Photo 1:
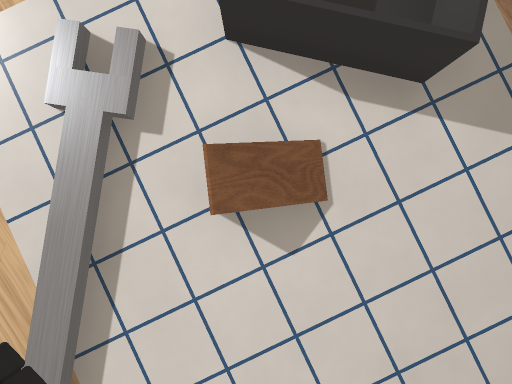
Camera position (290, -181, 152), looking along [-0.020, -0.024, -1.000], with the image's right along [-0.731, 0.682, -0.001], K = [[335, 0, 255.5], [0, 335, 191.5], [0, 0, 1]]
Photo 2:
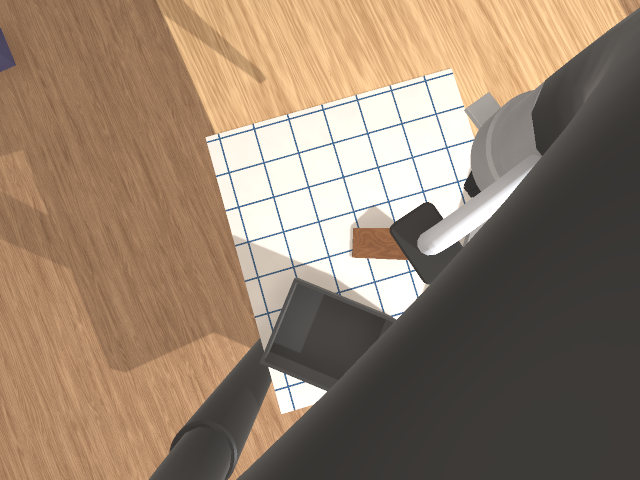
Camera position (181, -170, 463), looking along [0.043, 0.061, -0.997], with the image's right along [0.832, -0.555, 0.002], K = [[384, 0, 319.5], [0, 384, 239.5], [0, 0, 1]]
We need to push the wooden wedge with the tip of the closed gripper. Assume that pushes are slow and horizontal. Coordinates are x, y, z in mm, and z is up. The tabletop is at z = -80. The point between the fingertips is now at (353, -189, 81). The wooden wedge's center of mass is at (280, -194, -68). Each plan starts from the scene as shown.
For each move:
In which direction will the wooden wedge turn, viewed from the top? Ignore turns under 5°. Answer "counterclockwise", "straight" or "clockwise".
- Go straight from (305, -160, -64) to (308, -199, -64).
clockwise
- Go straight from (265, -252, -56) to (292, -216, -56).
counterclockwise
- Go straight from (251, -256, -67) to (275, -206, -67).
straight
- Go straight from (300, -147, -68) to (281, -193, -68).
straight
